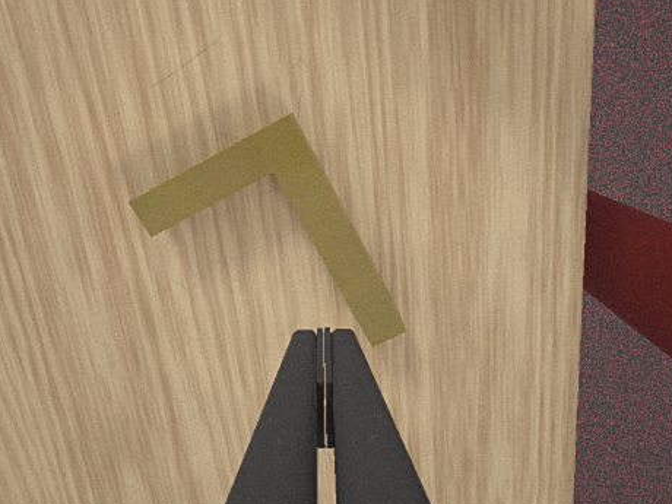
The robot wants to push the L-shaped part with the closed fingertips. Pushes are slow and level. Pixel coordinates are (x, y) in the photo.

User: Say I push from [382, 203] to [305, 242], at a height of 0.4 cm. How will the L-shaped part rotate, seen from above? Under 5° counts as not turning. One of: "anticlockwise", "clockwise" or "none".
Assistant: clockwise
